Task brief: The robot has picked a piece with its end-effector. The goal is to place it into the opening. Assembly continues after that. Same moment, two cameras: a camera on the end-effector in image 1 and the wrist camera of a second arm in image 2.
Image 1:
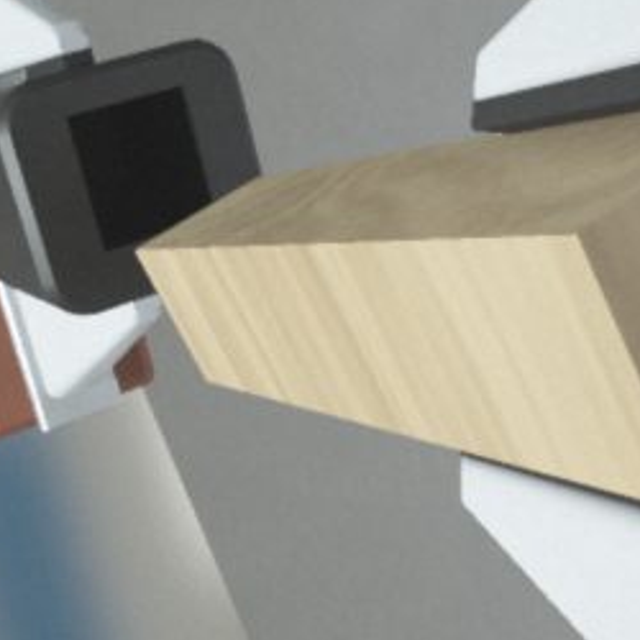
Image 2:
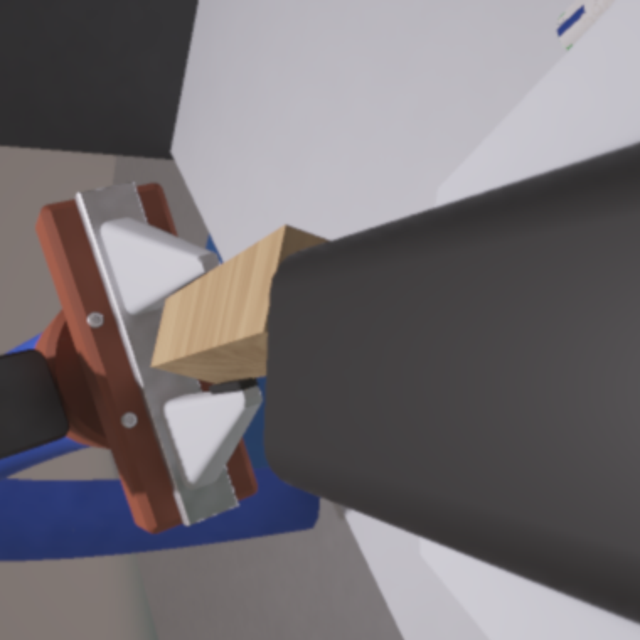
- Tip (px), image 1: (233, 278)
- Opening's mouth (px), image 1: (149, 166)
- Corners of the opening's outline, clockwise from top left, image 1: (65, 116), (193, 81), (226, 213), (104, 252)
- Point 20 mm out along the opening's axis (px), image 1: (202, 167)
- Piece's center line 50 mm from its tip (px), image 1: (449, 286)
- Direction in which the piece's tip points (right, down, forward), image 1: [-0.38, -0.06, 0.92]
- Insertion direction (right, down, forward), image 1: [-0.41, -0.14, 0.90]
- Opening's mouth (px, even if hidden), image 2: (382, 380)
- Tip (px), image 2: (323, 293)
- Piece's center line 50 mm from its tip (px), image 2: (230, 327)
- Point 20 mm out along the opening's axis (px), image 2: (323, 377)
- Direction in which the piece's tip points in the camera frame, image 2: [0.40, -0.02, -0.91]
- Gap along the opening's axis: 21 mm
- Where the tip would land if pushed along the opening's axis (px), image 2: (386, 282)
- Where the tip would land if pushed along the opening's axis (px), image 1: (175, 265)

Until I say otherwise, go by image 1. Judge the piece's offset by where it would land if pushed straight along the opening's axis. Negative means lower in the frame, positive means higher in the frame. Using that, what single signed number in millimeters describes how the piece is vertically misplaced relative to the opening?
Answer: -13 mm

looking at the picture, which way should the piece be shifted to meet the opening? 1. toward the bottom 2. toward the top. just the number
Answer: 2

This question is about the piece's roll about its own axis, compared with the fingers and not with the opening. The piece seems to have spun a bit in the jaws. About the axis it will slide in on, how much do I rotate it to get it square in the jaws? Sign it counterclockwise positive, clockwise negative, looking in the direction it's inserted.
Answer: -31°

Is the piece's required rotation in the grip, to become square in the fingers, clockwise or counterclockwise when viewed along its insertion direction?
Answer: Clockwise

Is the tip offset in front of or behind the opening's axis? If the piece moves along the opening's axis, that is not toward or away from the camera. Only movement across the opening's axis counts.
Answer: Behind

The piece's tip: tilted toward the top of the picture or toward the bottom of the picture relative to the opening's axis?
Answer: Down

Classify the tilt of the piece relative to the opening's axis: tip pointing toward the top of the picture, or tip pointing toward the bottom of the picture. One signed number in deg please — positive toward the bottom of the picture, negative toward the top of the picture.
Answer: 4

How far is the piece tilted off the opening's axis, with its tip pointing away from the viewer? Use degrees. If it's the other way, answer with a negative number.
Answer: 2

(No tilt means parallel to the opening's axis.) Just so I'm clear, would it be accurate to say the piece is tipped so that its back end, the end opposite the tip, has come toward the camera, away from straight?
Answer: Yes

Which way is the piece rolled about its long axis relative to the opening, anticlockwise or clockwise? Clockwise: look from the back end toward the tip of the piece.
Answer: Anticlockwise

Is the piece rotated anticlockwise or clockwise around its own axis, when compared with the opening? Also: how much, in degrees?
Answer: Anticlockwise, 12°
